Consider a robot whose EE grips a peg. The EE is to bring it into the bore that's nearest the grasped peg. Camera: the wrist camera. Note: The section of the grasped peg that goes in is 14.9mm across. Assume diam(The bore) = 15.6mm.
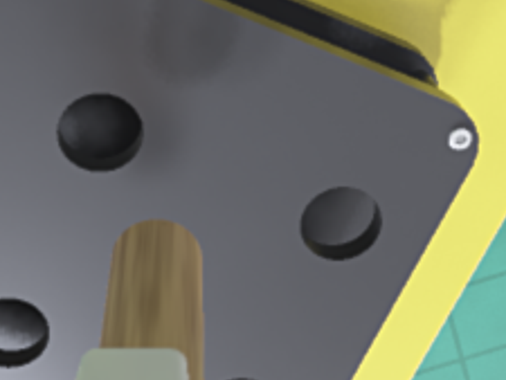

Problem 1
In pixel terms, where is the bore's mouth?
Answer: (100, 133)
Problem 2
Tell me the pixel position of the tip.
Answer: (157, 255)
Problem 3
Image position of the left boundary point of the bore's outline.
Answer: (56, 134)
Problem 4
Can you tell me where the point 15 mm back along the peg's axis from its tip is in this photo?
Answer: (154, 305)
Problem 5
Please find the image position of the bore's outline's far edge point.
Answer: (101, 172)
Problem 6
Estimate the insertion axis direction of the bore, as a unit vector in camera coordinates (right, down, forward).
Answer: [-0.07, -0.31, 0.95]
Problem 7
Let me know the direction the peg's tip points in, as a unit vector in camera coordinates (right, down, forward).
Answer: [0.00, -0.30, 0.95]
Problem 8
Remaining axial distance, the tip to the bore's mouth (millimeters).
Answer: 21.5 mm
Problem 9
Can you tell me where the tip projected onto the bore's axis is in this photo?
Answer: (99, 188)
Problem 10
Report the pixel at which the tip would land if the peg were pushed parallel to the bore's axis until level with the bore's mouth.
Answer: (152, 194)
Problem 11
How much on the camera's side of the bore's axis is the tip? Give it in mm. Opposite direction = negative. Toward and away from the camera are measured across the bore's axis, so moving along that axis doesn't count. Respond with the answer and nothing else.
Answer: -12.7
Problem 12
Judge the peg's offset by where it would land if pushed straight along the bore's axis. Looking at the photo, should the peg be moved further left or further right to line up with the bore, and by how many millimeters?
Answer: Further left, 9.1 mm
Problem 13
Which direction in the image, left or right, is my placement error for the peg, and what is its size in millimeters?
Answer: Right, 9.1 mm
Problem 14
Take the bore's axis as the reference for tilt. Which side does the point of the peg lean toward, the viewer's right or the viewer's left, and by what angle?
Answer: The viewer's right, 3.9°
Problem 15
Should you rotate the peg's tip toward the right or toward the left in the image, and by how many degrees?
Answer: Toward the left, 3.9°
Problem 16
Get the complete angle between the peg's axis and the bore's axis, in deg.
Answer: 4.0
